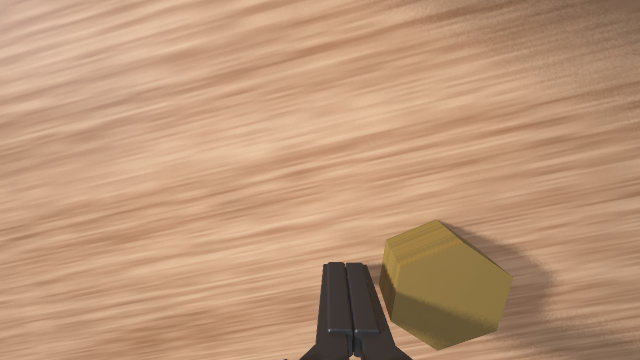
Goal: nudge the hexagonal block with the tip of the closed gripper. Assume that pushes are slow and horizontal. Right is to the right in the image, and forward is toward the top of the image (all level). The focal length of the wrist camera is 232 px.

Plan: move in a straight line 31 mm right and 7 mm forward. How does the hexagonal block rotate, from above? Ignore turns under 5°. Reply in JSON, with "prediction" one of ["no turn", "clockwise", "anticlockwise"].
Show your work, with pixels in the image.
The push goes from [344, 272] to [403, 261].
In the image, it goes mostly right.
The center of mass is at [436, 281].
The push's line passes above the center of mass.
Pushing right, above the center of mass, turns it clockwise.
Answer: {"prediction": "clockwise"}
